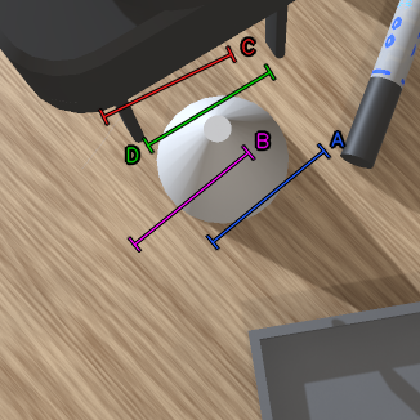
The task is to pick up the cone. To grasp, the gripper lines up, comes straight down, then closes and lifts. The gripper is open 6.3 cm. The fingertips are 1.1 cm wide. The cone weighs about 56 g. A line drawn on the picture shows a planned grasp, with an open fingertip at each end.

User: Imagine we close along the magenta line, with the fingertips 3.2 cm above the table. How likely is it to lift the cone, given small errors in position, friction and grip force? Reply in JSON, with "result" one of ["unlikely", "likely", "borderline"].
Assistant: {"result": "unlikely"}
